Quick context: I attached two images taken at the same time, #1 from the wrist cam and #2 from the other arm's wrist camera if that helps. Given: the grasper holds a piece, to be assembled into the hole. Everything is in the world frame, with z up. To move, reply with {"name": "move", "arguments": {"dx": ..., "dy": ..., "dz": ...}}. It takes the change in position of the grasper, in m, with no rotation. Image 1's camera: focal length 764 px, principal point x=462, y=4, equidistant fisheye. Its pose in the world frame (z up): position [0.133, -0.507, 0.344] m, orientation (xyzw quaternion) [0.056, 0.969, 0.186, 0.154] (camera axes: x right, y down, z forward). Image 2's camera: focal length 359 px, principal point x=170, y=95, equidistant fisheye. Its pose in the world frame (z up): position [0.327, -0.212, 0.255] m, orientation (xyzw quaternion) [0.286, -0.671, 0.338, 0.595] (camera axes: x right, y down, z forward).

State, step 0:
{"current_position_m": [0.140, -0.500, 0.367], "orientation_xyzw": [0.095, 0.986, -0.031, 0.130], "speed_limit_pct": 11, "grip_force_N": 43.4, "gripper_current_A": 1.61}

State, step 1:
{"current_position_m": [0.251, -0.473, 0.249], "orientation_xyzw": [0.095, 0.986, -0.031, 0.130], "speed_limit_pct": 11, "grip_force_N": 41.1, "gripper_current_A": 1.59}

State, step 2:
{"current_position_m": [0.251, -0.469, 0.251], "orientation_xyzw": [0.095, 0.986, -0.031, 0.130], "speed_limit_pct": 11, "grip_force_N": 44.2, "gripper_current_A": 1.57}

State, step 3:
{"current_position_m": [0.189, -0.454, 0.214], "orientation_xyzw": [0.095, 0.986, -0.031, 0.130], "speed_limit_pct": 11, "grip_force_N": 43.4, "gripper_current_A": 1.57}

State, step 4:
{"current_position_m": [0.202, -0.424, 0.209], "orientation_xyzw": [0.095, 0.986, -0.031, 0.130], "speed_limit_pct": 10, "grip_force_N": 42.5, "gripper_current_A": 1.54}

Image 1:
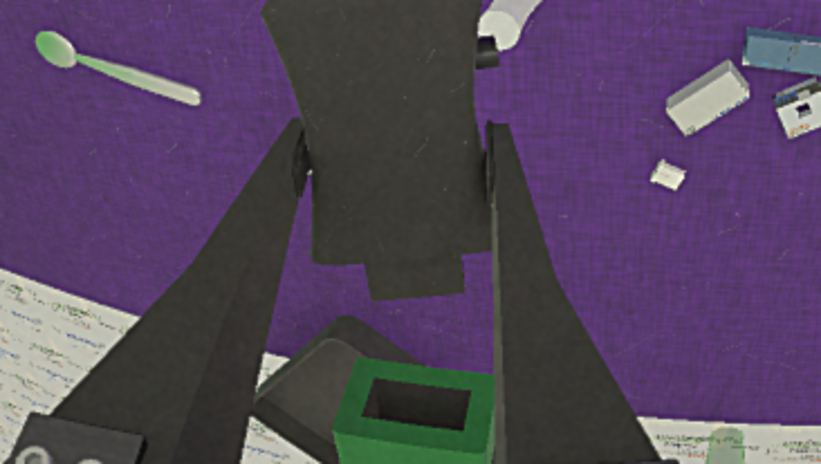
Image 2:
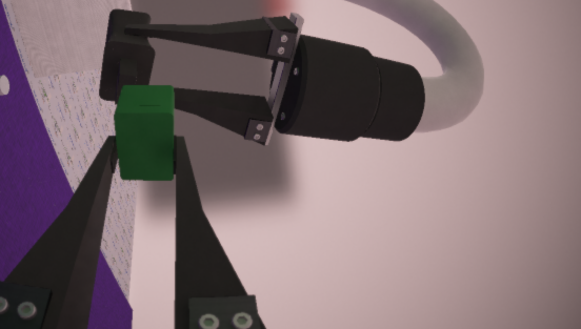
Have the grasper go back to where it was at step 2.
{"name": "move", "arguments": {"dx": 0.049, "dy": -0.045, "dz": 0.042}}

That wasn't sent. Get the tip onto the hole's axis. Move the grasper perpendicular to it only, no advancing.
{"name": "move", "arguments": {"dx": -0.003, "dy": 0.001, "dz": 0.016}}
